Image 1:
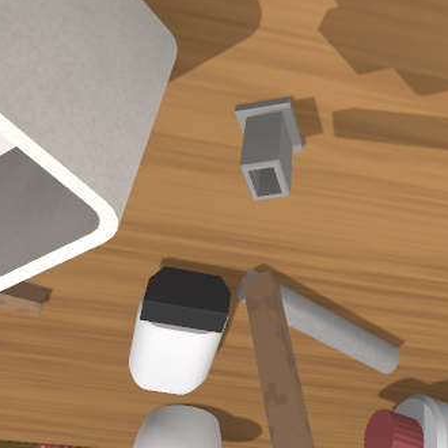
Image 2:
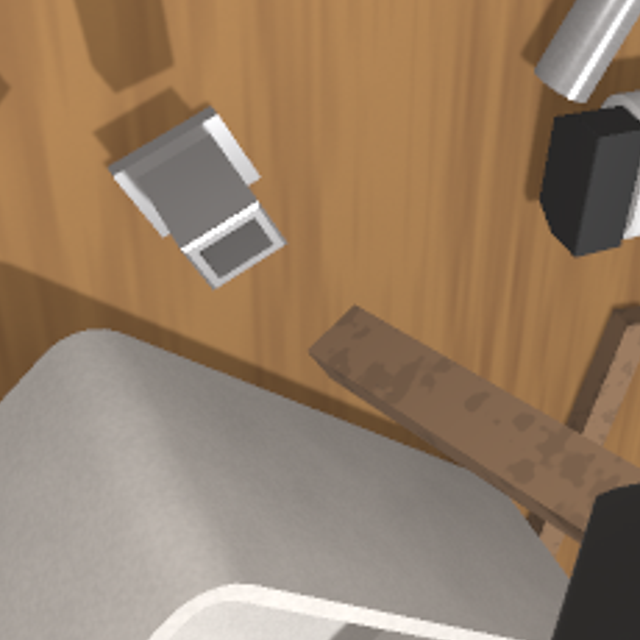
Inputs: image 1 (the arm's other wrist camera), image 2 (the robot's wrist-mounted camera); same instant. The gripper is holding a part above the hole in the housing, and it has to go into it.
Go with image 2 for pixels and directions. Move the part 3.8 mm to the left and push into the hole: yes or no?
No. Tilt the part's back end 14 degrees to the left and 12 degrees further from the camera, pivoting on its tip. Then make that move, and guide it straight in.
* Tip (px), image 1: (260, 282)
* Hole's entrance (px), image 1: (265, 182)
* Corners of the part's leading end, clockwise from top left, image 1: (241, 279), (268, 270), (278, 285), (253, 293)
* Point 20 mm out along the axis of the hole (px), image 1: (257, 263)
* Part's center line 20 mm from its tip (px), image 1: (284, 401)
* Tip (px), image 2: (342, 341)
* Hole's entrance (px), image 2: (236, 248)
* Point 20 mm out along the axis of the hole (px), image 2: (306, 353)
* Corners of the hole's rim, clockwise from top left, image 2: (198, 252), (254, 217), (274, 244), (219, 278)
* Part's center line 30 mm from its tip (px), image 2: (516, 449)
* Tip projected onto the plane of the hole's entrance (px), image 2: (266, 232)
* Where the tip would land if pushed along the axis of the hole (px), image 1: (268, 195)
